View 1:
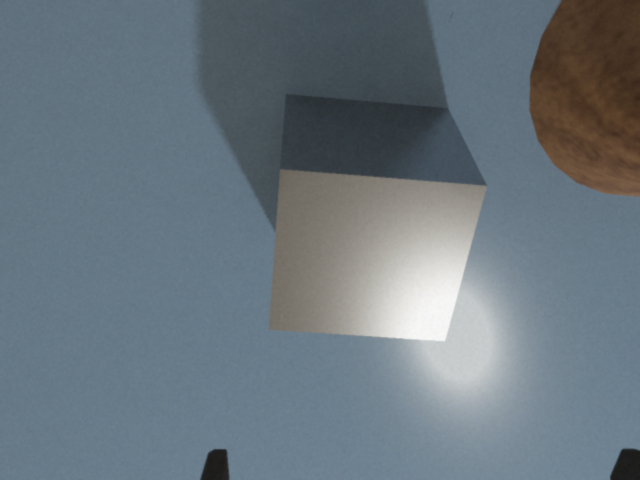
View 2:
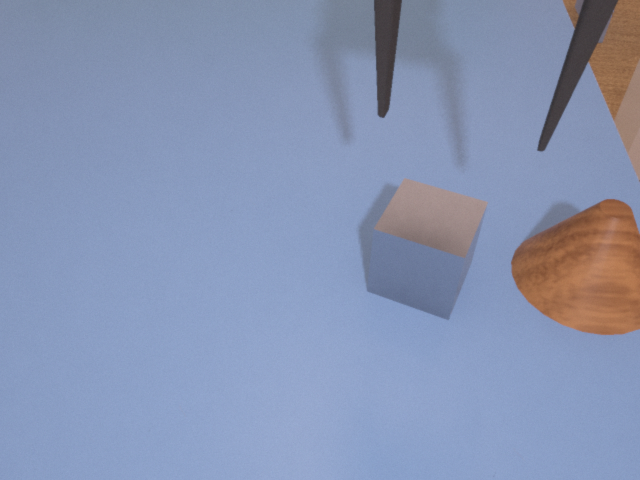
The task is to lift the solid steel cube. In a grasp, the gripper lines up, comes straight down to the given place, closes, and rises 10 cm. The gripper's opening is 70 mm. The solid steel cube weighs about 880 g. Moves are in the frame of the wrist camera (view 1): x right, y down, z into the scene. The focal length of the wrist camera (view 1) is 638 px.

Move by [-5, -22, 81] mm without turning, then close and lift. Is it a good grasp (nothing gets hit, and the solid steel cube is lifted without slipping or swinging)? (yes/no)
no
